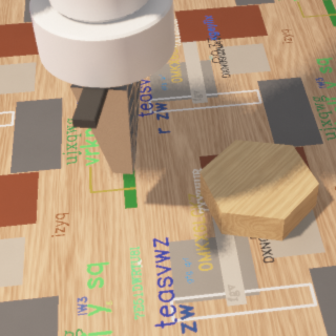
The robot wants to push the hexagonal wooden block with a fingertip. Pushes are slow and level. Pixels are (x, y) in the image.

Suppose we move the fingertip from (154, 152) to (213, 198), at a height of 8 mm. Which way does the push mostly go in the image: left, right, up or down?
right

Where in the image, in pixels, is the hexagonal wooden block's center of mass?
(258, 188)

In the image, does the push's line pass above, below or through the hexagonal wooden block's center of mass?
Below it

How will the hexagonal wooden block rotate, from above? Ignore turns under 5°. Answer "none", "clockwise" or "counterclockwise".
counterclockwise
